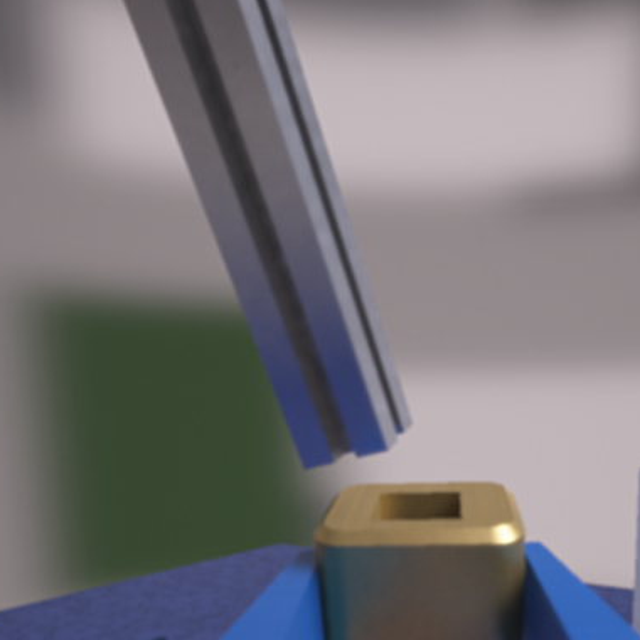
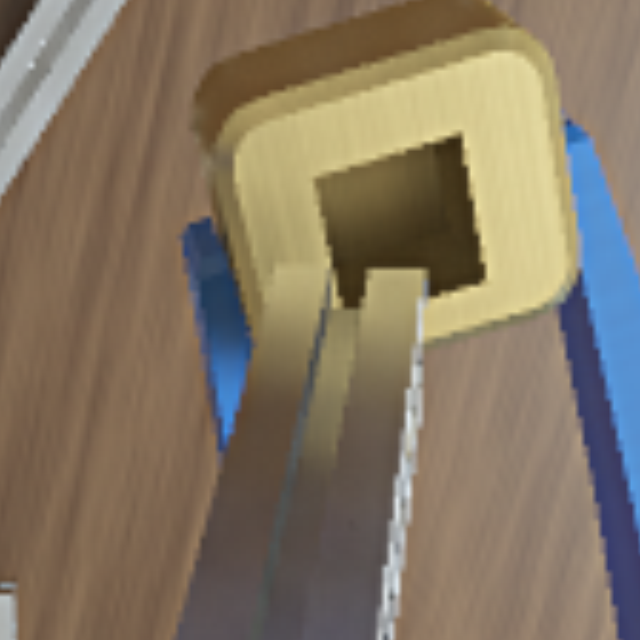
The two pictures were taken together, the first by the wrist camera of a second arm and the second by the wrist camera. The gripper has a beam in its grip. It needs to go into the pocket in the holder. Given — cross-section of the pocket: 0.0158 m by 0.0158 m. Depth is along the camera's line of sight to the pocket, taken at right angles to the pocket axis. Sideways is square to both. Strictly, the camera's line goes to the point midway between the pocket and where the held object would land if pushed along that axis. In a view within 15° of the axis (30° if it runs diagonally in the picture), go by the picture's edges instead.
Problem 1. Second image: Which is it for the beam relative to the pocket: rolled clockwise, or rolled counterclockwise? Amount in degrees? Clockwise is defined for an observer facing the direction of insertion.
Clockwise, 12°

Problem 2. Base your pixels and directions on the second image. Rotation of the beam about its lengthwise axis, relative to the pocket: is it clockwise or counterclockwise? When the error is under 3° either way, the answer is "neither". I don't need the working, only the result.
Clockwise

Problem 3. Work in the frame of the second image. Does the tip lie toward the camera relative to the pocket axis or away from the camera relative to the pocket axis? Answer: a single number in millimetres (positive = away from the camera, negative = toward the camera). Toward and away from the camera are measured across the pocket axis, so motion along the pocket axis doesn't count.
2.0

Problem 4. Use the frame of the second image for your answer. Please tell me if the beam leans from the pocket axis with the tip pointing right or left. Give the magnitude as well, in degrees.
Right, 15°
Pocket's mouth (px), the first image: (417, 505)
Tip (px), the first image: (361, 445)
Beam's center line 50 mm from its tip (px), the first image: (246, 116)
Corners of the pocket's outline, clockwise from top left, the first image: (379, 493), (460, 491), (462, 519), (369, 521)
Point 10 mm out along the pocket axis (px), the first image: (415, 452)
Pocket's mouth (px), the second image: (401, 230)
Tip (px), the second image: (349, 338)
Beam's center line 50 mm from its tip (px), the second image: (302, 587)
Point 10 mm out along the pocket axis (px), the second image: (420, 257)
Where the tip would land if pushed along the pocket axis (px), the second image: (329, 301)
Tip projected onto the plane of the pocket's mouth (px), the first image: (365, 515)

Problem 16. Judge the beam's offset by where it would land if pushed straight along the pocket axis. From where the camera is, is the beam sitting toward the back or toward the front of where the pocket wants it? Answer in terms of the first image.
front
